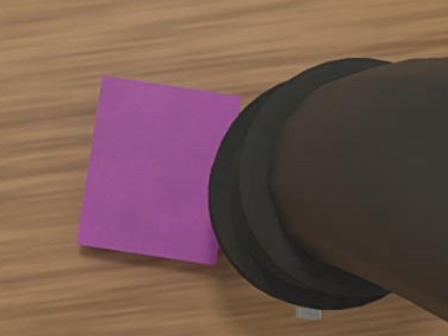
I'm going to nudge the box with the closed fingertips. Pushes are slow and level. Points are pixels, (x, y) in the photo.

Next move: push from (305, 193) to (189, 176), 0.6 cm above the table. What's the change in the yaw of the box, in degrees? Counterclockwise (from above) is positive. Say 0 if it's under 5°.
0
